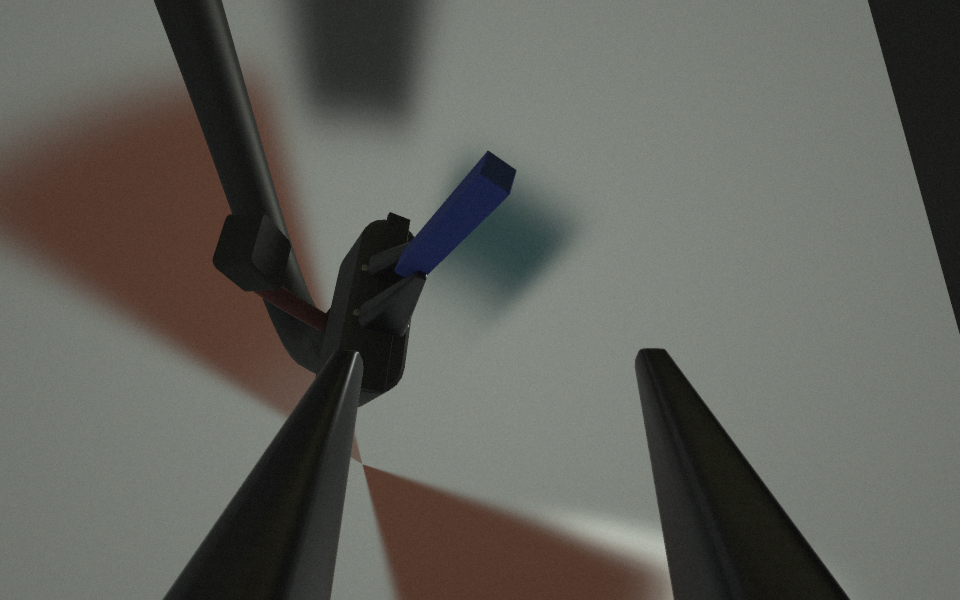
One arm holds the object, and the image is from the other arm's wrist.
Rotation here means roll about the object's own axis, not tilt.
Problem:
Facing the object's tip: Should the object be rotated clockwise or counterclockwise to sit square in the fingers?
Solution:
counterclockwise
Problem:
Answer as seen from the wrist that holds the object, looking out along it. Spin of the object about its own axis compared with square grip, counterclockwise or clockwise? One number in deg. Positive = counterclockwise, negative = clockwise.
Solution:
+13
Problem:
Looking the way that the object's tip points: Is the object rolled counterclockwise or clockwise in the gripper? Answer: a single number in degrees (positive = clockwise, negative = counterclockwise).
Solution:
-13
